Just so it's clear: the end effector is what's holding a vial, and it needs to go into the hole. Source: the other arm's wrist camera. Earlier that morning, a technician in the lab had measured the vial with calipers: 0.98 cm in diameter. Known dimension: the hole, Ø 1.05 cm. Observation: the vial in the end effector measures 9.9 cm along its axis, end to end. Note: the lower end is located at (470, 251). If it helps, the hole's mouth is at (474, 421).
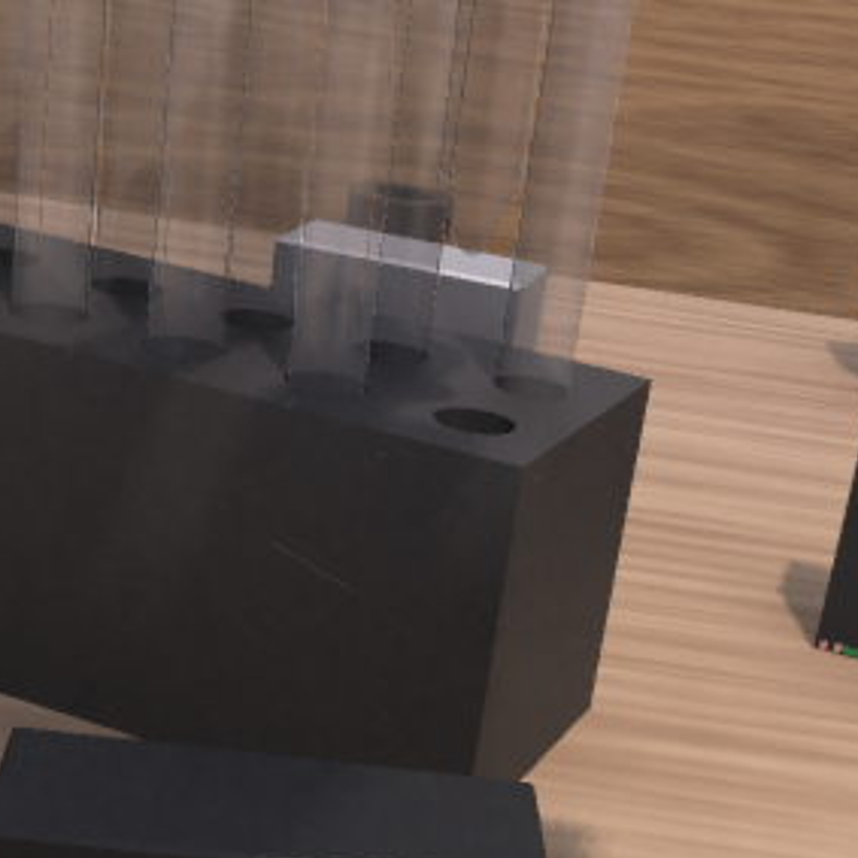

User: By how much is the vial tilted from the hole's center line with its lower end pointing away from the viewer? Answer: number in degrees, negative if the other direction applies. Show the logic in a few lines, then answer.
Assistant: If it were straight, the vial would be seen about 78° from end-on
It's seen about 67° from end-on
Its tail end leans 78 - 67 = 11° toward the viewer, so its lower end points away from the viewer
=> 11
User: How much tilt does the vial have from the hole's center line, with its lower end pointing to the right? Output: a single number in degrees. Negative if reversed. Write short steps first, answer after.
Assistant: Lower end at (470, 251)
20 mm back along its center line: (492, 85)
If it were straight, that would be at (495, 78)
The difference has a component of 2.5 px to the left
At about 8.78 px/mm, that's 2.5 / 8.78 = 0.3 mm
Its tail end leans asin(0.3 / 20) = 1° that way, so its lower end points to the right
=> 1
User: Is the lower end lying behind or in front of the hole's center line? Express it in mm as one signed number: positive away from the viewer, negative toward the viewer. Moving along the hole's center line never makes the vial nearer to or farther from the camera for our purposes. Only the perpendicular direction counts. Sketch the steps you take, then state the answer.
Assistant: Lower end at (470, 251), hole at (474, 421)
Gap along the axis ≈ 20.8 mm
Pushed straight in, it lands at (446, 419)
Its miss has a component of 2.9 px toward the viewer
Scale that way ≈ 2.33 px/mm
Offset = 2.9 / 2.33 = 1.2 mm
=> -1.2
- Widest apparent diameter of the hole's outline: 84 px
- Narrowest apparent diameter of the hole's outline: 24 px
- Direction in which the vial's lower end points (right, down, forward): [-0.10, 0.80, 0.59]
